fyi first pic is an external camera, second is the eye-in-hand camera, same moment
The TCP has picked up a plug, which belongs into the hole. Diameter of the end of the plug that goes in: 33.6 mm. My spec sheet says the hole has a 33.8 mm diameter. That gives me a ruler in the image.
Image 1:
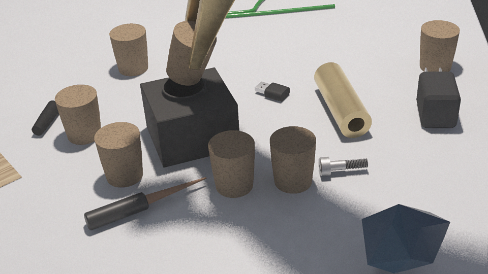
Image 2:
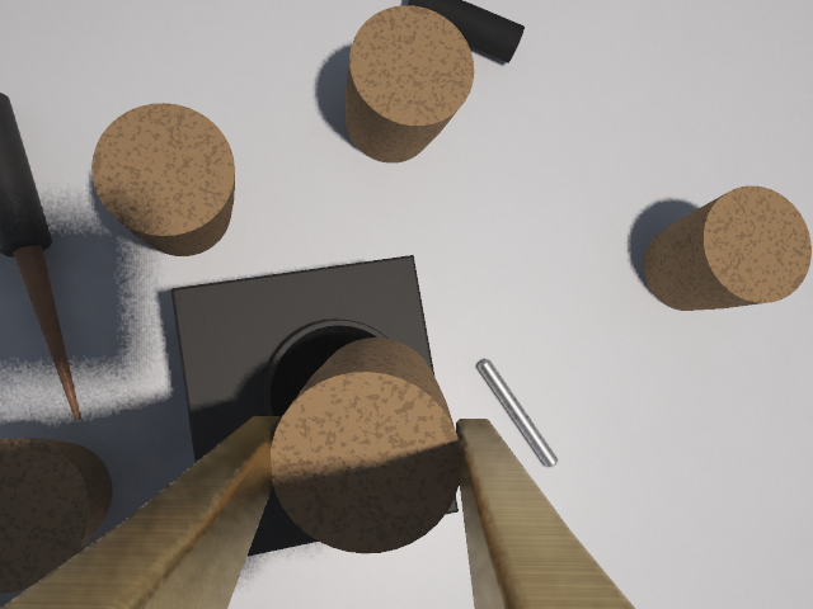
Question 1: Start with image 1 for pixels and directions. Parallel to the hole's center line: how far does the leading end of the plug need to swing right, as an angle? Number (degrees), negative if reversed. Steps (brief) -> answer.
Leading end at (183, 73)
20 mm back along its center line: (189, 55)
If it were straight, that would be at (181, 52)
The difference has a component of 7.6 px right
At about 1.22 px/mm, that's 7.6 / 1.22 = 6.2 mm
Its back end leans asin(6.2 / 20) = 18° that way, so its leading end points left
Answer: 18
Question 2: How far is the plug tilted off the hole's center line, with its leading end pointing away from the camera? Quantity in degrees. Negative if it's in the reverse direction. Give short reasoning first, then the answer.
Leading end at (183, 73)
20 mm back along its center line: (189, 55)
If it were straight, that would be at (181, 52)
The difference has a component of 2.1 px towards the camera
At about 0.61 px/mm, that's 2.1 / 0.61 = 3.4 mm
Its back end leans asin(3.4 / 20) = 10° that way, so its leading end points away from the camera
Answer: 10
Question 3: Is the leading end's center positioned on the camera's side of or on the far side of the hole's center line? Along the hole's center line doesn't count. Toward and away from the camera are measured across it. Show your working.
Leading end at (183, 73), hole at (183, 85)
Gap along the axis ≈ 6.9 mm
Pushed straight in, it lands at (184, 80)
Its miss has a component of 5.2 px away from the camera
Scale that way ≈ 0.63 px/mm
Offset = 5.2 / 0.63 = 8.3 mm
Answer: Far side
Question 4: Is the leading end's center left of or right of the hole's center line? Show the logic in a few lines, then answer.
Leading end at (183, 73), hole at (183, 85)
Gap along the axis ≈ 6.9 mm
Pushed straight in, it lands at (184, 80)
Its miss has a component of 1.2 px right
Scale that way ≈ 1.19 px/mm
Offset = 1.2 / 1.19 = 1.0 mm
Answer: Right
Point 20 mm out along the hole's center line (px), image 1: (181, 65)
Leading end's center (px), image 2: (376, 398)
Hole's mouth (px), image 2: (339, 393)
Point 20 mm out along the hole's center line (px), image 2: (348, 391)
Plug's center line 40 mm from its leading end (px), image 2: (366, 461)
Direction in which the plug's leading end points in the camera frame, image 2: [0.01, -0.17, 0.98]
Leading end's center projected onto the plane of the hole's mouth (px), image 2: (372, 398)
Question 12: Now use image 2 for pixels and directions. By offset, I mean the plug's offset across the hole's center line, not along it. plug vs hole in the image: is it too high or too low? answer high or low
low
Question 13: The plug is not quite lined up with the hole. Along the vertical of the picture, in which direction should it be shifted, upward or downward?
Upward
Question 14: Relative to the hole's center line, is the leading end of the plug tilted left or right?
Right
